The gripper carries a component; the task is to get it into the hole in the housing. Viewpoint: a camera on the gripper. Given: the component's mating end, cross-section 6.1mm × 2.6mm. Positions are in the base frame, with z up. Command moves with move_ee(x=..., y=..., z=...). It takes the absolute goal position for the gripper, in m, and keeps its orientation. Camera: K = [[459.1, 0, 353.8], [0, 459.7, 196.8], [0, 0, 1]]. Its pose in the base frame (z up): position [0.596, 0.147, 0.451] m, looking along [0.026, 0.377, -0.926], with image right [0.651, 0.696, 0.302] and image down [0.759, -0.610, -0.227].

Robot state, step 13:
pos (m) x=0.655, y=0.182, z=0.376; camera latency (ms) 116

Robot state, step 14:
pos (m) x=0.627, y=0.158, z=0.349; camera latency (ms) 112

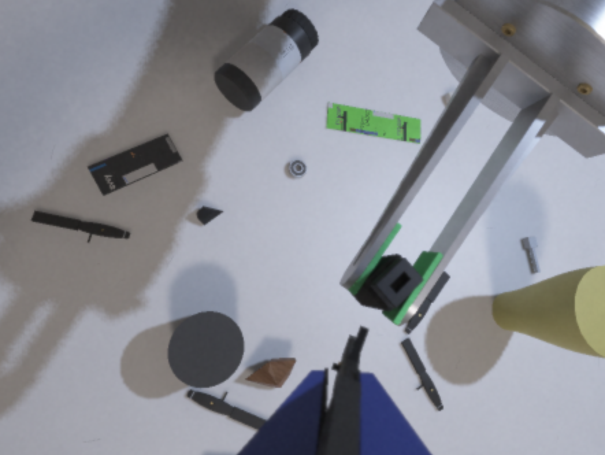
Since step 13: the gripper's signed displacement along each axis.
x=-0.028, y=-0.024, z=-0.027

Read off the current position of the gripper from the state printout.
x=0.627, y=0.158, z=0.349
